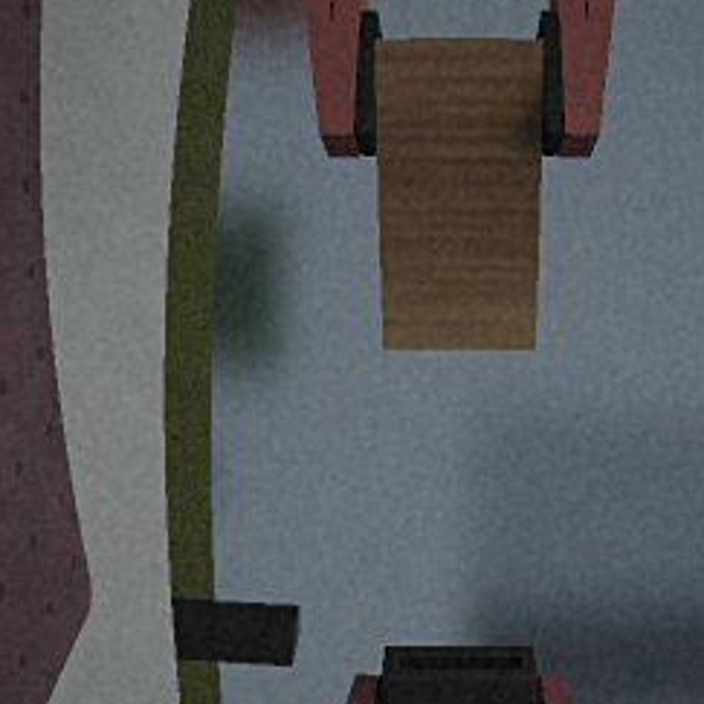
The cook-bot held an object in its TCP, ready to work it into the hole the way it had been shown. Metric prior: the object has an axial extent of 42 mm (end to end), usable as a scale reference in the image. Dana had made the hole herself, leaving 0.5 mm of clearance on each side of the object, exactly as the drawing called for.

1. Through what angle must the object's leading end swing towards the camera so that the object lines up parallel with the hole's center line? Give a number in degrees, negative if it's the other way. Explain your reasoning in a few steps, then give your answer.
If it were straight, the object would be seen about 70° from end-on
It's seen about 70° from end-on
Its rear end leans 70 - 70 = 0°
So: 0

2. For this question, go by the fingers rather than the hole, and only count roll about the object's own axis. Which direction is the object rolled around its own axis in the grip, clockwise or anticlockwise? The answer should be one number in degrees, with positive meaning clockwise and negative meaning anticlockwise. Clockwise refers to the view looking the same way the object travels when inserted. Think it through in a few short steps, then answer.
Across its leading end, its midline runs from [383, 346] to [534, 346]
Square in the fingers, that would run from [383, 346] to [534, 346]
So it's rolled about 0°
So: 0
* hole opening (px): [459, 661]
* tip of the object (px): [459, 346]
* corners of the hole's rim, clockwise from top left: [398, 654], [520, 654], [521, 667], [397, 667]
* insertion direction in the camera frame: [0.00, 0.90, 0.43]
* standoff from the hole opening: 59.5 mm
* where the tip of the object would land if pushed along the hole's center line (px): [459, 661]
